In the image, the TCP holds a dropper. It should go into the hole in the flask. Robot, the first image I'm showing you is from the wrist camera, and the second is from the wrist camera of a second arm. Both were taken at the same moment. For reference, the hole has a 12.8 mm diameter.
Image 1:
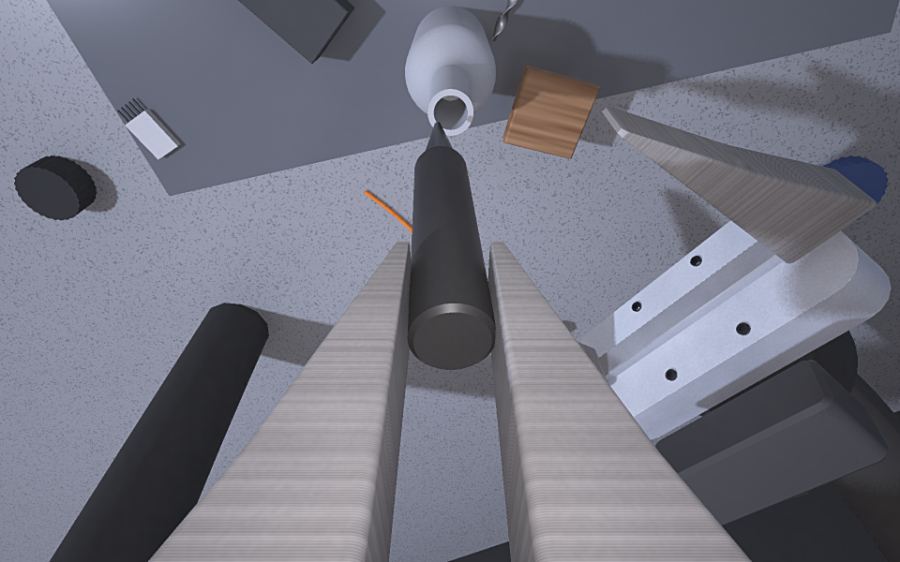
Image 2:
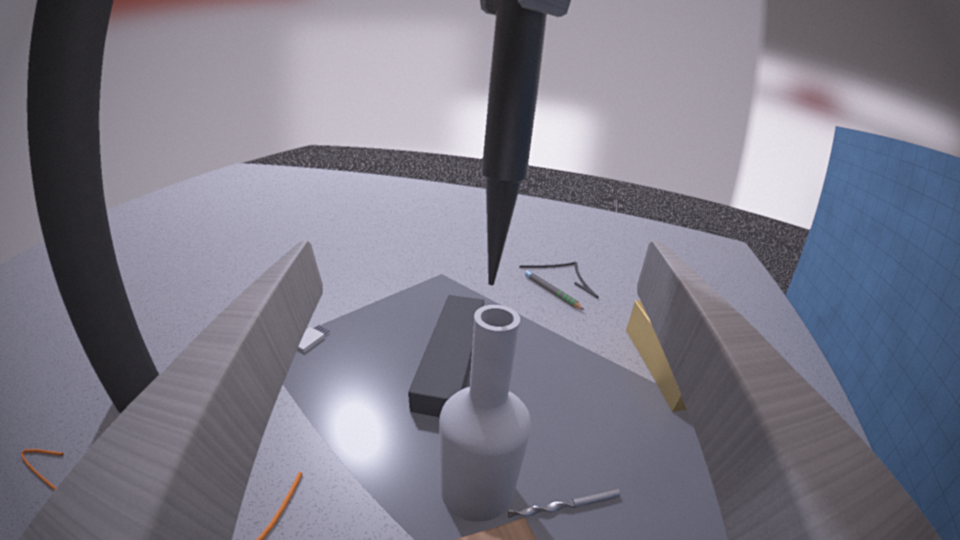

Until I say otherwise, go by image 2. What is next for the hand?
Shift the dropper 3.5 mm right and 3.2 mm towards the camera. Then slide it straight in.
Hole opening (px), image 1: (450, 113)
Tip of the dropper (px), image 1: (437, 125)
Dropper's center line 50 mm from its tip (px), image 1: (441, 184)
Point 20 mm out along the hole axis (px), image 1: (450, 130)
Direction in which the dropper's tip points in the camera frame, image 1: [-0.04, -0.59, 0.81]
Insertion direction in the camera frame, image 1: [0.00, -0.59, 0.81]
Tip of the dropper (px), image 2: (491, 284)
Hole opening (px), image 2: (497, 317)
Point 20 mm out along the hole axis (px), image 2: (502, 269)
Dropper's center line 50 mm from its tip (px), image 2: (507, 147)
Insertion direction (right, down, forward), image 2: [-0.06, 0.89, 0.46]
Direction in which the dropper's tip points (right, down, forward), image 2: [-0.09, 0.87, 0.49]
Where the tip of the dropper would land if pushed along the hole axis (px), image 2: (488, 311)
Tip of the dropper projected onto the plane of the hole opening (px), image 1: (438, 114)
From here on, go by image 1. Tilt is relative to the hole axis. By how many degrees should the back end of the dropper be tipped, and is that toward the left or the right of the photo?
2°, toward the left.
